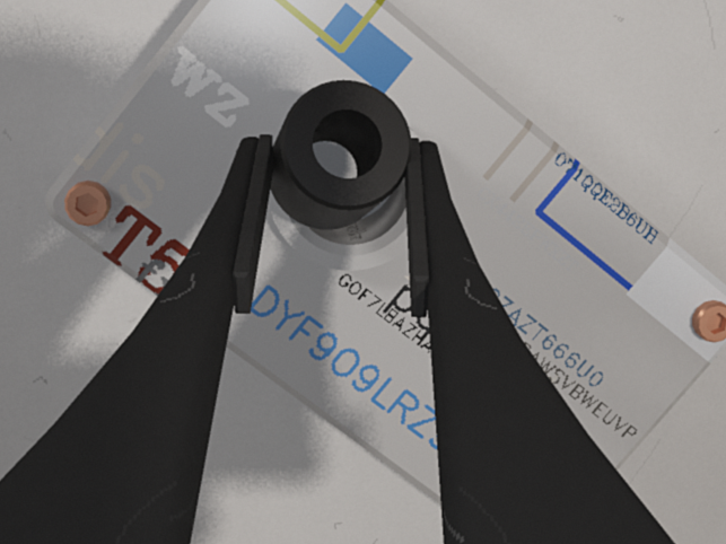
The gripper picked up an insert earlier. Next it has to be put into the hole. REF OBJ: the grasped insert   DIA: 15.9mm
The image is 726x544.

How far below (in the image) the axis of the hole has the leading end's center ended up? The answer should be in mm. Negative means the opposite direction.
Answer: -3.6
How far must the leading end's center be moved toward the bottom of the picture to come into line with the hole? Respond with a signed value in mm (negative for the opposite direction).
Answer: 3.6
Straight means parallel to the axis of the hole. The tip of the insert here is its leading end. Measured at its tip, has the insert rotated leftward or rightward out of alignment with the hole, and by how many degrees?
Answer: Leftward, 5°
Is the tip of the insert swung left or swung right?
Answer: It's swung left.
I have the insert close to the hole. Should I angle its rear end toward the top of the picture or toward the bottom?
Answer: Bottom
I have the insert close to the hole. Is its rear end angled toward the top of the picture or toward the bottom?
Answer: Top
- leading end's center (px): [326, 171]
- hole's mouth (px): [351, 189]
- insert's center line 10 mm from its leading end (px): [336, 157]
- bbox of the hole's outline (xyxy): [292, 130, 410, 246]
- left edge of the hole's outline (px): [292, 190]
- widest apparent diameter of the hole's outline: 119 px
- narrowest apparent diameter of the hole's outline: 115 px
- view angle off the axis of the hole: 11°
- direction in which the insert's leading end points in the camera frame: [-0.18, 0.15, 0.97]
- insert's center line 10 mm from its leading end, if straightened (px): [330, 184]
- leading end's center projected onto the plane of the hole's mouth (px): [324, 164]
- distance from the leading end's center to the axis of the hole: 5.3 mm
